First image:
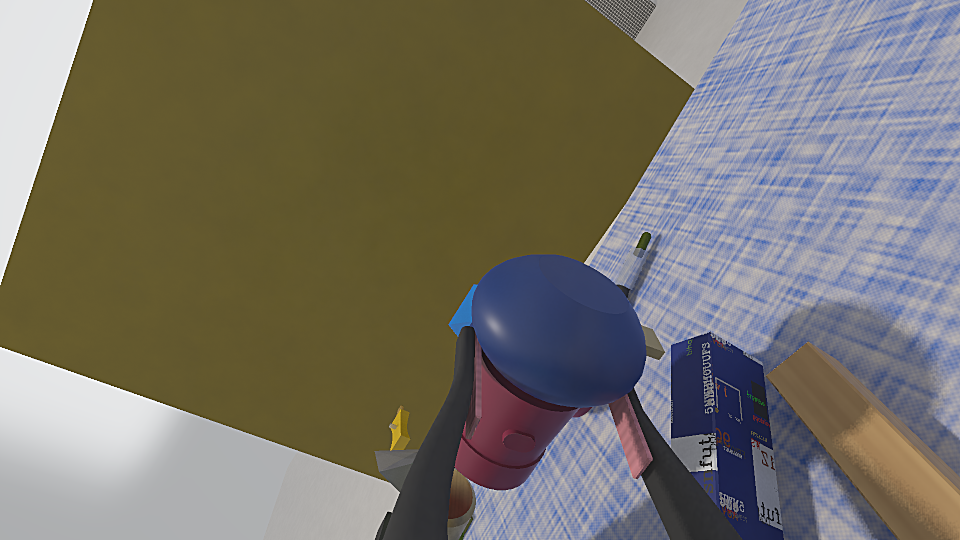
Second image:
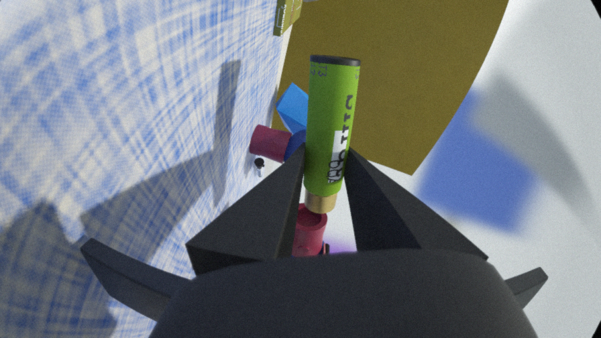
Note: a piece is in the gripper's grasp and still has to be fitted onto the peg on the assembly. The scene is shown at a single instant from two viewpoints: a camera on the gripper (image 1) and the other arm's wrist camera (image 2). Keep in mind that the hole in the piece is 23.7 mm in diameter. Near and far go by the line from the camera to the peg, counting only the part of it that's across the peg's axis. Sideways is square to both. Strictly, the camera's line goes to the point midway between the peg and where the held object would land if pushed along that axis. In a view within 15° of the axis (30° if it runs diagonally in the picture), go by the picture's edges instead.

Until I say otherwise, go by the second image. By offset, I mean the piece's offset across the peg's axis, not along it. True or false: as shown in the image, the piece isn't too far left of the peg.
False
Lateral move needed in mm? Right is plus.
8.2 mm
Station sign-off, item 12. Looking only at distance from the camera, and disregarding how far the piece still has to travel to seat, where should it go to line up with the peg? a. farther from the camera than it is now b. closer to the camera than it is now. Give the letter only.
b
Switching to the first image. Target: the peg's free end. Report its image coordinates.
(446, 491)
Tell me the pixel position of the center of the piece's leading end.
(487, 444)
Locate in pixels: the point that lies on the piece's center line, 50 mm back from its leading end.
(552, 335)
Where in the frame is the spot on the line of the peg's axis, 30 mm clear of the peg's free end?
(474, 433)
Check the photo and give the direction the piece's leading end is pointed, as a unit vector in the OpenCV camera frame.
[-0.37, 0.81, 0.44]
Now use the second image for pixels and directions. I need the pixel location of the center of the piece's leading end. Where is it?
(307, 216)
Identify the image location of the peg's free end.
(319, 204)
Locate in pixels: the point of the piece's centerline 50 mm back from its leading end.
(302, 250)
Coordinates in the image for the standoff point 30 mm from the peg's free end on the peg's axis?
(315, 230)
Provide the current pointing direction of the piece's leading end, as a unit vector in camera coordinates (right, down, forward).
[0.07, -0.83, -0.55]
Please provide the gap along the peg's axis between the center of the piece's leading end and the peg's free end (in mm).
20.0 mm
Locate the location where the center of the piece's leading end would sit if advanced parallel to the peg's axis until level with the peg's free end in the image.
(309, 198)
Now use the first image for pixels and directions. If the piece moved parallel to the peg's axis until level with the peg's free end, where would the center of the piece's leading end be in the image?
(468, 481)
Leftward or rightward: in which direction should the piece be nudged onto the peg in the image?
Leftward
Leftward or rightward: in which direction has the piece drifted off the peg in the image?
Rightward
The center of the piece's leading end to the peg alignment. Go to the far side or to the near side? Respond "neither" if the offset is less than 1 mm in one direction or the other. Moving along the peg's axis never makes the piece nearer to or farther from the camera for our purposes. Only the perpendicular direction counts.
near side
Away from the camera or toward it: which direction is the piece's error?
Away from the camera.
